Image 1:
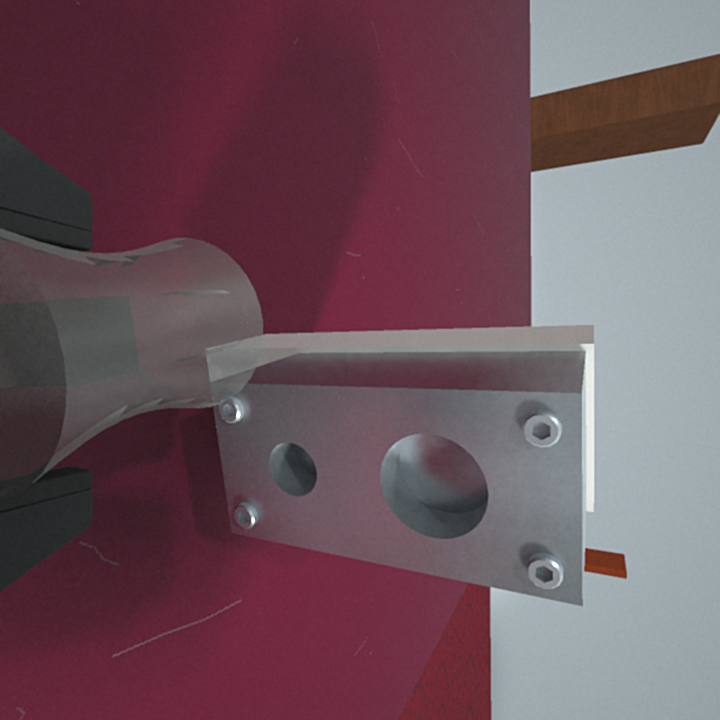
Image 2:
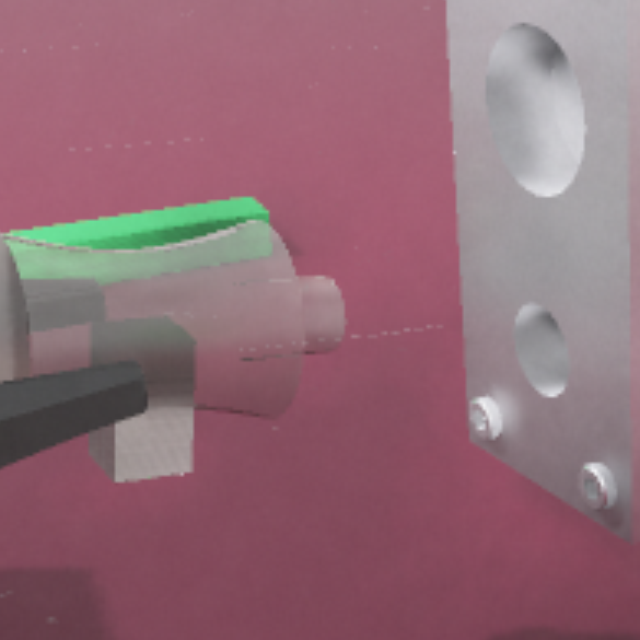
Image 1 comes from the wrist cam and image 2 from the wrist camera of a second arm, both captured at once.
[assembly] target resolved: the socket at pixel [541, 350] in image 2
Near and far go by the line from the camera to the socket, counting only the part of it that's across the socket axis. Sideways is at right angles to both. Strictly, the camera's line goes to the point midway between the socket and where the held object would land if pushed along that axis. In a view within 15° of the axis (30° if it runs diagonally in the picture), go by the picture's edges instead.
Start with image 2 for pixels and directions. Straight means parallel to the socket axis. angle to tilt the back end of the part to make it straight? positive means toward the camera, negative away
-2.3°
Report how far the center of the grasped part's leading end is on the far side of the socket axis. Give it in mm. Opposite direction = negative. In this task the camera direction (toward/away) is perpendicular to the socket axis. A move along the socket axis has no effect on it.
+29.7
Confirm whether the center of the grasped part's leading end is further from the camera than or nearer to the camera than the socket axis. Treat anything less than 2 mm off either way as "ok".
further
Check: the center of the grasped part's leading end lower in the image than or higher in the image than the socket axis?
higher
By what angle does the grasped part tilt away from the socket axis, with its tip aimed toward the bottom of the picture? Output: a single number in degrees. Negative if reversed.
+8.6
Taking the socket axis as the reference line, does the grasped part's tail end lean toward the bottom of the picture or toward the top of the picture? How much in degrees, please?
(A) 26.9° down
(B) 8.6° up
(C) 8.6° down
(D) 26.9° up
B
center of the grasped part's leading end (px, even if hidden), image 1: (222, 319)
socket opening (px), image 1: (292, 469)
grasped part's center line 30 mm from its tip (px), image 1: (67, 343)
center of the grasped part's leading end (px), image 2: (329, 313)
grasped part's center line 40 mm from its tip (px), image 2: (15, 341)
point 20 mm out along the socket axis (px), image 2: (394, 394)
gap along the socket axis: 11.9 mm
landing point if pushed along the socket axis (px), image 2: (407, 293)
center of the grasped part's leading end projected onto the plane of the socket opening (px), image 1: (265, 312)
